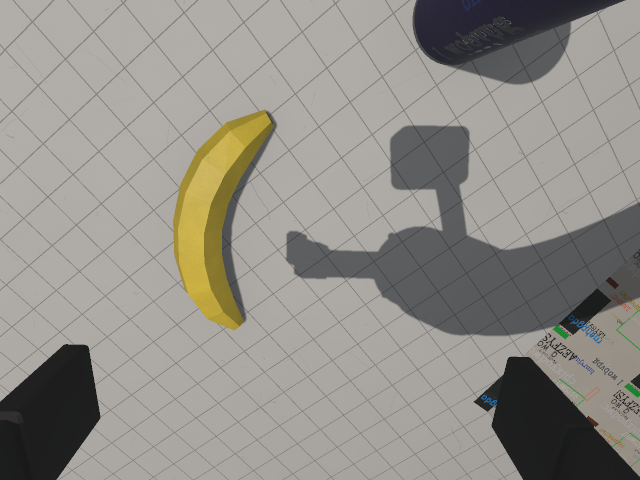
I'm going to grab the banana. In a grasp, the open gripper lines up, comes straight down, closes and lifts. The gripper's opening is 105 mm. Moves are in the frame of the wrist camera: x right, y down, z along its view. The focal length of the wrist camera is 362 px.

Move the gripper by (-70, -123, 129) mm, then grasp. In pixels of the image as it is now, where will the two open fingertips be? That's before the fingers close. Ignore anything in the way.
(112, 98) and (284, 107)

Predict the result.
It slips out of the fingers as they lift.

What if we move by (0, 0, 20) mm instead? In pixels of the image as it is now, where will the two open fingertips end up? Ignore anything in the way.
(136, 356) and (467, 365)

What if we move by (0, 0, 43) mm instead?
(166, 337) and (443, 345)

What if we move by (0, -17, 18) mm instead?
(132, 304) and (469, 315)

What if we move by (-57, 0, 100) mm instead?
(104, 308) and (302, 315)

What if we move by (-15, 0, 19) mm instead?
(86, 358) and (422, 367)

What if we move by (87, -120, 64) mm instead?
(388, 46) and (624, 60)

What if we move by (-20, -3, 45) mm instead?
(116, 328) and (389, 336)
